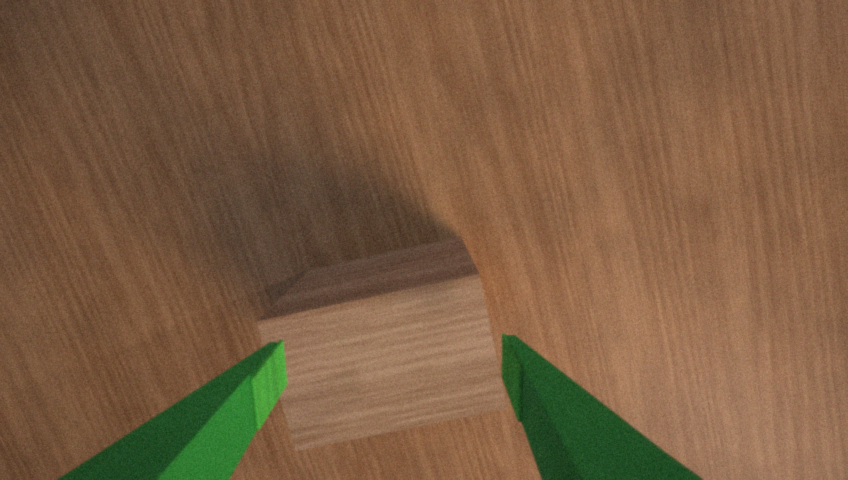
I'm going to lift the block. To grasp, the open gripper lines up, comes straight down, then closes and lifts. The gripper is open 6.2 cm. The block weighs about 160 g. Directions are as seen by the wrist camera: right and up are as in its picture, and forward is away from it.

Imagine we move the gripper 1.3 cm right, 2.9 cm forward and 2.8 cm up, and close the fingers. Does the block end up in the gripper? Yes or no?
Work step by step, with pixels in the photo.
Open fingertips: (349, 258) and (524, 253)
Their height above the table: 5.7 cm
Way in: clear.
The fingers overlap it by 1.4 cm from their tips.
They meet a corner or a slope.
That's too steep for friction to hold.
Answer: No

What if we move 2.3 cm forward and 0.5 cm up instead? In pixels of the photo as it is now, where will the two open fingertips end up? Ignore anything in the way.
(307, 329) and (489, 323)

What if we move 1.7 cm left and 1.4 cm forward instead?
(244, 349) and (439, 343)
